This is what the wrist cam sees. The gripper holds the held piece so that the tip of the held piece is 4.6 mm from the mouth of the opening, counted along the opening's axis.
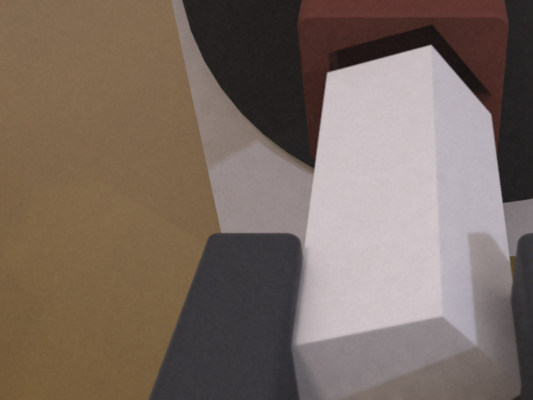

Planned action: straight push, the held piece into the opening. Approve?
Yes. It's lined up and straight, so slide it straight in.
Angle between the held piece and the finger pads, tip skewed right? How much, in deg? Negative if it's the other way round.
0
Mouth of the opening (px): (403, 95)
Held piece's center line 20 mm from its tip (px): (401, 223)
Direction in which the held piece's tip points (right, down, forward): [0.00, -0.62, 0.78]
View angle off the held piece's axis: 40°
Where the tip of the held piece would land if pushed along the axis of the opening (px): (402, 93)
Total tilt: 0°
